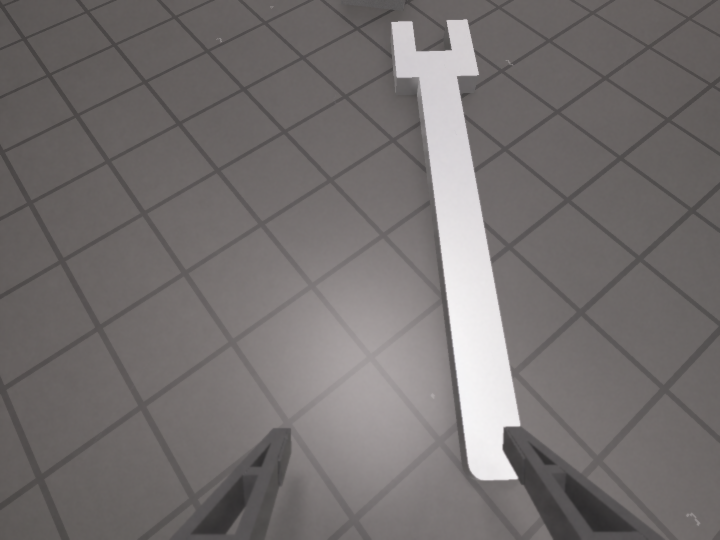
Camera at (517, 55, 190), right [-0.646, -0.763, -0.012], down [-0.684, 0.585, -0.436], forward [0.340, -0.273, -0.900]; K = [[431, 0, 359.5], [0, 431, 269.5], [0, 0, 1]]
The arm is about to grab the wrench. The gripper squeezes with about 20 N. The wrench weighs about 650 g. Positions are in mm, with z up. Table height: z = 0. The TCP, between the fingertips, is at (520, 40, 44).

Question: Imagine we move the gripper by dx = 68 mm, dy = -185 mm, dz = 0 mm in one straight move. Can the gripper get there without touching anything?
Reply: Yes.

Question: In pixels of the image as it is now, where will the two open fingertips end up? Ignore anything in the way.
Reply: (514, 64) and (652, 62)

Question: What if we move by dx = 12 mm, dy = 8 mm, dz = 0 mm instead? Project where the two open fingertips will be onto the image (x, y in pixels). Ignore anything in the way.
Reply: (251, 427) and (459, 425)
